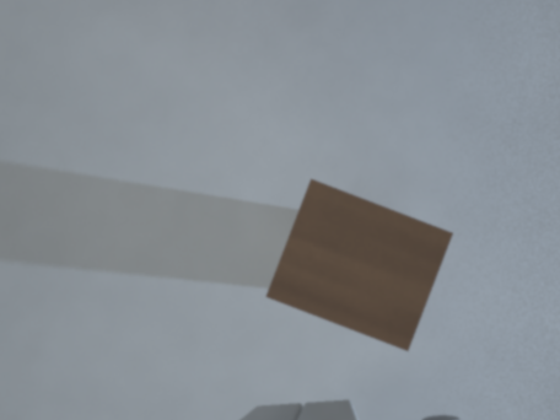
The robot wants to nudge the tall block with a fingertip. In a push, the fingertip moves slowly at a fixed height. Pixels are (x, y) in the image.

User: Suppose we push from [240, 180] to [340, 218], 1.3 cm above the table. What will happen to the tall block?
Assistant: It slides, and turns clockwise by about 55° (seen from above).

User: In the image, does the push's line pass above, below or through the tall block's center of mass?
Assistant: Above it

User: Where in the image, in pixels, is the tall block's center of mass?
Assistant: [356, 259]

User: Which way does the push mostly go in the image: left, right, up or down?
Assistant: right
